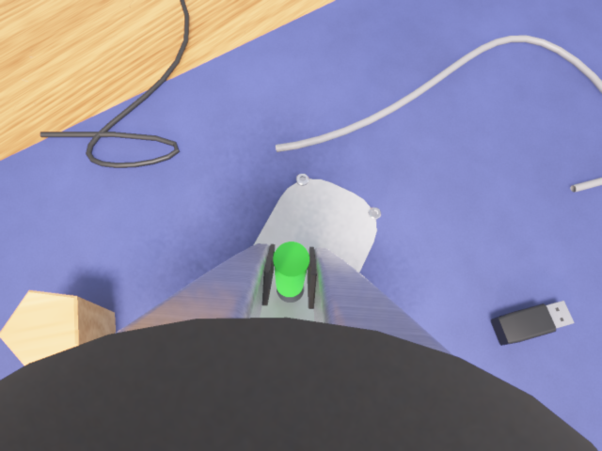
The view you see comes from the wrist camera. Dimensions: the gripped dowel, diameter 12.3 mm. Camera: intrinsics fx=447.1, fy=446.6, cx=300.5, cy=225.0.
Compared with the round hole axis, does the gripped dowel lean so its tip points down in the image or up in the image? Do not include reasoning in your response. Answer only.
up
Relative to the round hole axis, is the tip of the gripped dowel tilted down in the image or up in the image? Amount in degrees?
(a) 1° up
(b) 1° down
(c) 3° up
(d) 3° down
c
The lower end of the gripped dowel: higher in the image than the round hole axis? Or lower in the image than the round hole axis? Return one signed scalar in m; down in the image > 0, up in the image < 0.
-0.0006
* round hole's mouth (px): [290, 288]
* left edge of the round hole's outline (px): [276, 288]
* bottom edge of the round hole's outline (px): [290, 302]
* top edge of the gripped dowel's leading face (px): [289, 269]
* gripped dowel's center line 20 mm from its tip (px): [290, 274]
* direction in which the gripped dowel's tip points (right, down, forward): [-0.04, 0.29, 0.96]
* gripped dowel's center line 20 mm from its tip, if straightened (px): [290, 272]
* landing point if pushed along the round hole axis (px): [289, 287]
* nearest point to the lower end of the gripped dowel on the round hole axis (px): [290, 284]
